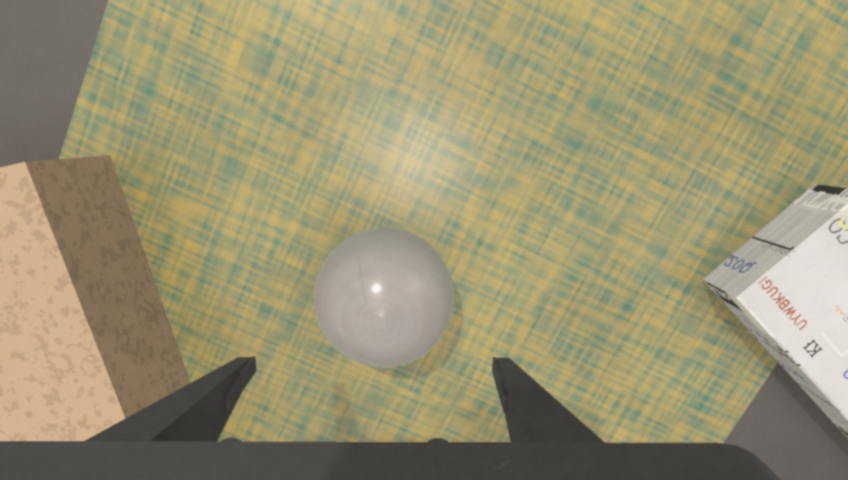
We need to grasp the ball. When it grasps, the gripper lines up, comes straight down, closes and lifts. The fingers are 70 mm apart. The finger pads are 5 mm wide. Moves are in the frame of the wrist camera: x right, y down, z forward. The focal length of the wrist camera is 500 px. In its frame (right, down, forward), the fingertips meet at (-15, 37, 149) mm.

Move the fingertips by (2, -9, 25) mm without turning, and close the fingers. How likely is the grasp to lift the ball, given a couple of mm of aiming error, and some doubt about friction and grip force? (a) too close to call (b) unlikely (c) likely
b
